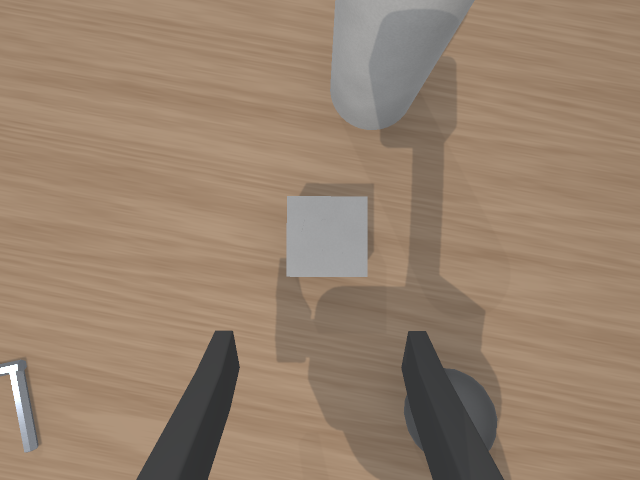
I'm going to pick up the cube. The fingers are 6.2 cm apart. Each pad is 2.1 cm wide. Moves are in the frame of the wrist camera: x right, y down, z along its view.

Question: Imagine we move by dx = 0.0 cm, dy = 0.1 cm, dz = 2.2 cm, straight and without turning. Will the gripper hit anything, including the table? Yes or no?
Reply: No

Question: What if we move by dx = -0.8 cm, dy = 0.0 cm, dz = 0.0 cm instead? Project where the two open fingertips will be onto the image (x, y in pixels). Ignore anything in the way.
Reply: (214, 350) and (382, 350)

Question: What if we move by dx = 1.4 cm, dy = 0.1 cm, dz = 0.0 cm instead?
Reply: (273, 352) and (441, 353)

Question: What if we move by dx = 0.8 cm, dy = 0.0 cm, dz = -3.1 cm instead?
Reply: (237, 383) and (457, 384)

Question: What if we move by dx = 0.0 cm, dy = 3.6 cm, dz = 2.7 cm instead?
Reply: (250, 411) and (390, 412)
